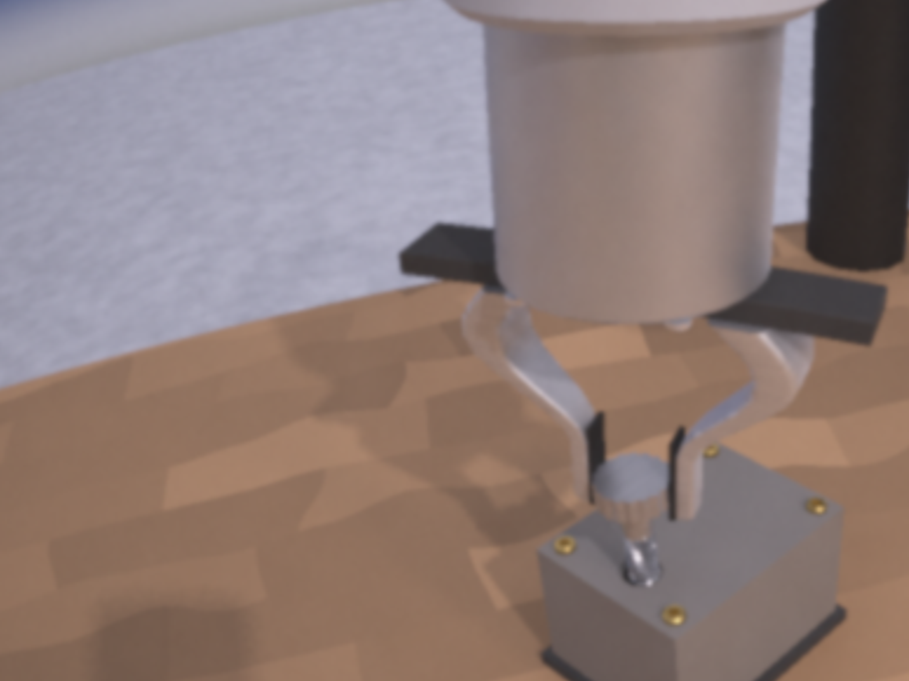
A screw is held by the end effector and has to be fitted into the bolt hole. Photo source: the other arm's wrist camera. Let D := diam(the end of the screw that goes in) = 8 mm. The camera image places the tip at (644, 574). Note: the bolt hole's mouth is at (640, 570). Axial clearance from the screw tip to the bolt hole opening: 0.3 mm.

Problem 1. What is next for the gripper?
Tilt the screw's upper end 3° right, pivoting on its tip. Move the screw 1.0 mm left and 2.0 mm away from the camera. Then guide it straight in.

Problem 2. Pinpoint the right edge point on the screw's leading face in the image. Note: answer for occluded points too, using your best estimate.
(659, 573)

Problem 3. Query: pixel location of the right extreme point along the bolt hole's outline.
(658, 569)

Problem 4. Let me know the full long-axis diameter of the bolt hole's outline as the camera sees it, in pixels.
36 px

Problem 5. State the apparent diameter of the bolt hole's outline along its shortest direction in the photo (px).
24 px

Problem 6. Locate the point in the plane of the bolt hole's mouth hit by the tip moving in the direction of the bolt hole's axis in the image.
(644, 575)

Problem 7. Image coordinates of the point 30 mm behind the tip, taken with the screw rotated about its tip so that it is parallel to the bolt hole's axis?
(638, 481)
